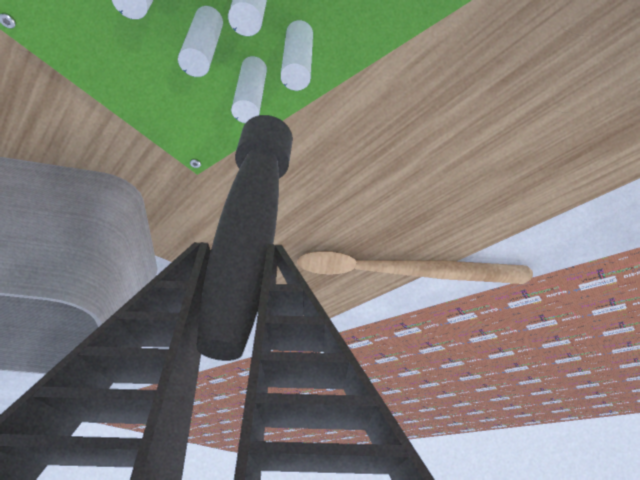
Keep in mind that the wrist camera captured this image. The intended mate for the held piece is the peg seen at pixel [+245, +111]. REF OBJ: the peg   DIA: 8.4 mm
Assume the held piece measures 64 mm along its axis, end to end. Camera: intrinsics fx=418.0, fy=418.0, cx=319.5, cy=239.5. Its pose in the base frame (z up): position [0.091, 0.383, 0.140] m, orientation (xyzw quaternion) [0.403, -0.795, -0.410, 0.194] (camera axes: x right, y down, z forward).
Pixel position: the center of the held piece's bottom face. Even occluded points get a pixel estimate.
[267, 136]

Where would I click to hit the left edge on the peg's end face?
[231, 108]

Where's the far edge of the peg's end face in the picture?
[243, 122]

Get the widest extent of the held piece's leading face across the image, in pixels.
52

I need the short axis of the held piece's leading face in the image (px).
41

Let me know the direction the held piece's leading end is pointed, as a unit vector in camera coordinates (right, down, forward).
[0.05, -0.76, 0.65]

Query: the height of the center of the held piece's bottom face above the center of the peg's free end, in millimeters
16

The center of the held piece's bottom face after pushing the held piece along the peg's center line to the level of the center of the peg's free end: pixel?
[272, 102]

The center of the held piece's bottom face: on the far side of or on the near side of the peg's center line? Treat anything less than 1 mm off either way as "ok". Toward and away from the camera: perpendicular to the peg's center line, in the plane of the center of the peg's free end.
Near side

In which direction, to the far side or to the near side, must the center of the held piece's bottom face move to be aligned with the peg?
Far side

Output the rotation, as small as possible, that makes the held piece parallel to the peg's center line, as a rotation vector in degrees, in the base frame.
[-1, -5, 0]

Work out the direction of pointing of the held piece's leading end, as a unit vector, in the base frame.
[-0.08, 0.02, -1.00]

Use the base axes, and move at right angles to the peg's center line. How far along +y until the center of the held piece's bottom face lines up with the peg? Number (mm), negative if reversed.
9

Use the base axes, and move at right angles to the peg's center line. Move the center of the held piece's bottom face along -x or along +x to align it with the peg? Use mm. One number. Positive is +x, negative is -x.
2

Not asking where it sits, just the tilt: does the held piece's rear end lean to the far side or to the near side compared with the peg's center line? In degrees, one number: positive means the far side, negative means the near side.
-4

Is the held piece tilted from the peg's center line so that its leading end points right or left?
Right
